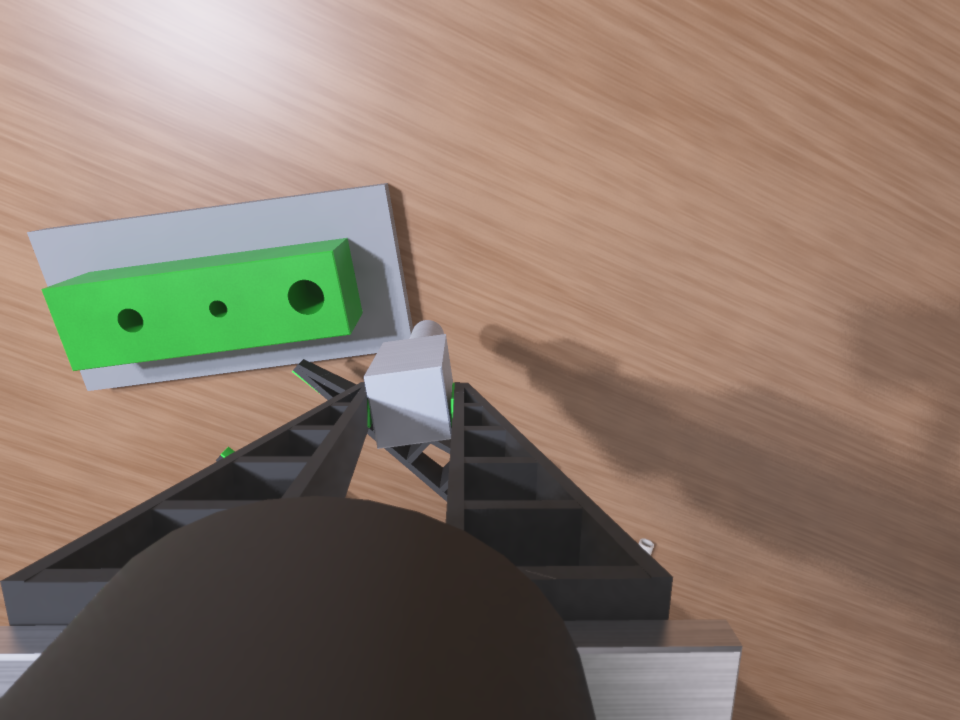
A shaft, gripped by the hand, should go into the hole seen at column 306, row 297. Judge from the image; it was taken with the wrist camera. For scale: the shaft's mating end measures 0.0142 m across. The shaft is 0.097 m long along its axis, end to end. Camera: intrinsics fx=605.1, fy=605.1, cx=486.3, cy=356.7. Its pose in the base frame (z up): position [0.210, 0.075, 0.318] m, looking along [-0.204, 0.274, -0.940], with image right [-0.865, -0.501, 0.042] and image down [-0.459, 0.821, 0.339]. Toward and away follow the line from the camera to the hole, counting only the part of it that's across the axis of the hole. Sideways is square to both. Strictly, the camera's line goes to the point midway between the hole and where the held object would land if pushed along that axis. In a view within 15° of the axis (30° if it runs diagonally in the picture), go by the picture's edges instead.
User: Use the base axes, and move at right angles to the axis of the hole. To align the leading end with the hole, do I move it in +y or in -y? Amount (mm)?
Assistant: 13.8 mm +y

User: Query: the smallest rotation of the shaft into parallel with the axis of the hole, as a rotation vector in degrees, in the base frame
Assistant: [-4, -3, 0]

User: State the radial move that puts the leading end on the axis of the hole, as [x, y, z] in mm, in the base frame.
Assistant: [54.8, 13.8, 0.0]

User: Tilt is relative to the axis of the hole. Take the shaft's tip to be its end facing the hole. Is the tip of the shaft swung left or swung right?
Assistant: It's swung right.

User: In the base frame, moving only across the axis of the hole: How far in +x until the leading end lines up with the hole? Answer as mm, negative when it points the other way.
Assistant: 54.8

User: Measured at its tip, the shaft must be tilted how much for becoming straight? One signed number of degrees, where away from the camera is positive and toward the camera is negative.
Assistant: -4°

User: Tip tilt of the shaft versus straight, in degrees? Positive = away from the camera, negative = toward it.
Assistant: +4°

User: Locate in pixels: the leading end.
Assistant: (428, 335)

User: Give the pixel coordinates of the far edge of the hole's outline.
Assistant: (298, 312)

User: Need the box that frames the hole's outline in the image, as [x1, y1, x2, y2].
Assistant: [287, 279, 324, 314]

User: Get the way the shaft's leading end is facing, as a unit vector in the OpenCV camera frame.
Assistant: [-0.04, -0.25, 0.97]

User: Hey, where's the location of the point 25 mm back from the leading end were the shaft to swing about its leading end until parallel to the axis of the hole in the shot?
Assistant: (425, 354)

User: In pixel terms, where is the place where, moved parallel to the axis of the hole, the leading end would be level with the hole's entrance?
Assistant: (429, 329)
